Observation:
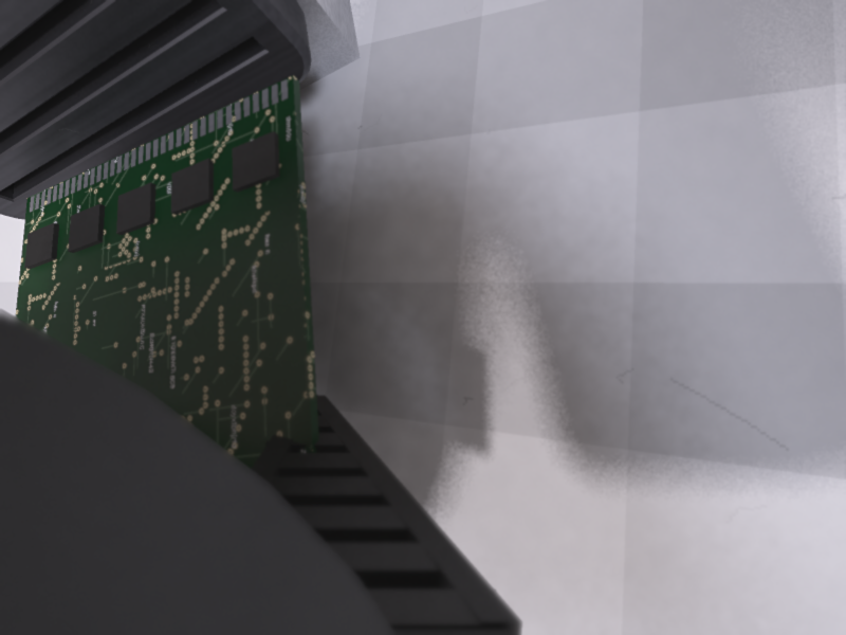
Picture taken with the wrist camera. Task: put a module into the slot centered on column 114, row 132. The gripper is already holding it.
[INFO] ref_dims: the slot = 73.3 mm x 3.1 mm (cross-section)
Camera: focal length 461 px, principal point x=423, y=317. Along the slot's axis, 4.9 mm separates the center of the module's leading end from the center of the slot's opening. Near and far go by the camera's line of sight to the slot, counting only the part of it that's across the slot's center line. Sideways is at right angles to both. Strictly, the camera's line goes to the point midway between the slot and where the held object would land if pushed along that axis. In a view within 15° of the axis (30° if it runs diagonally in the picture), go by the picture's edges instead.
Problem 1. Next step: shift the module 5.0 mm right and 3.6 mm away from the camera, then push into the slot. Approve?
Not yet. That move goes the wrong way. Swing the module's rear end 3° right and 4° towards the camera, pivoting on its leading end. Shift the module 5.0 mm left and 3.6 mm away from the camera. Then guide it straight in.

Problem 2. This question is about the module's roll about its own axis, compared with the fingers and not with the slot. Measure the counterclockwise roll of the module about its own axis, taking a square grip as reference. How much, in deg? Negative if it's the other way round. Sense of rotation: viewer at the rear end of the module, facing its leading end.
23
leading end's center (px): x=144, y=146
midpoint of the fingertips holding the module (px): x=203, y=412
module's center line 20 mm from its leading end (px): x=141, y=242
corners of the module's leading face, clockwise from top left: x=31, y=195, x=286, y=77, x=292, y=83, x=39, y=198
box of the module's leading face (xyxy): [31, 77, 292, 198]
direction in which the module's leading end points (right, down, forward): [-0.11, -0.97, 0.23]
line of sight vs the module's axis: 58°
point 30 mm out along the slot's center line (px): x=114, y=272
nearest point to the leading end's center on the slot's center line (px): x=114, y=153
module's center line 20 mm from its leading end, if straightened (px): x=147, y=240
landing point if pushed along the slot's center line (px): x=144, y=125
